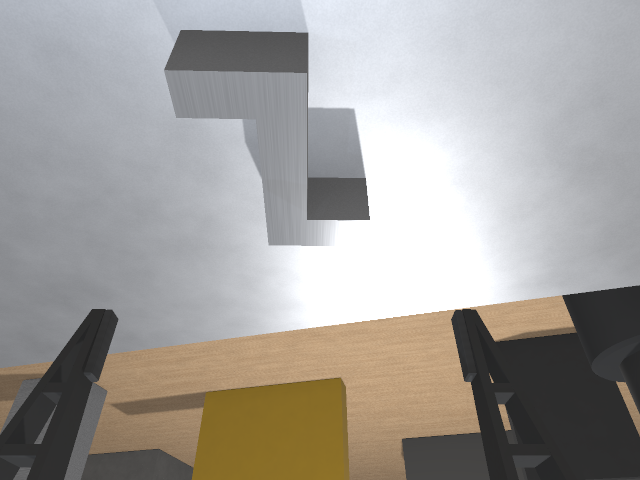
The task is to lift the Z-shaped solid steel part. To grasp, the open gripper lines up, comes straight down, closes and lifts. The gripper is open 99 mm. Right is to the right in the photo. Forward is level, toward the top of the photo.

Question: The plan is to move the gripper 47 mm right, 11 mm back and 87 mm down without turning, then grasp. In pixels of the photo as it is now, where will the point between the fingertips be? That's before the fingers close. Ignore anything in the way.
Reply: (404, 153)

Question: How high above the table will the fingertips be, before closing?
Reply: 14 mm

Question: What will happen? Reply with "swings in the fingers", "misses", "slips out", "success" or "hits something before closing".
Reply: hits something before closing

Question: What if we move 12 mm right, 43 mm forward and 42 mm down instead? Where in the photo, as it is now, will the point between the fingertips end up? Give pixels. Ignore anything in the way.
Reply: (324, 103)

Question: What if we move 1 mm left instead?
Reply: (282, 313)

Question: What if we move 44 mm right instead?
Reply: (432, 313)

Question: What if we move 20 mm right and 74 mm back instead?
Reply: (342, 405)

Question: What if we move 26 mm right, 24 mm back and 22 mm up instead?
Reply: (371, 417)

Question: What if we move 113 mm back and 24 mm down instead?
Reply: (299, 385)

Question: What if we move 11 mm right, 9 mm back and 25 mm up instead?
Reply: (321, 411)
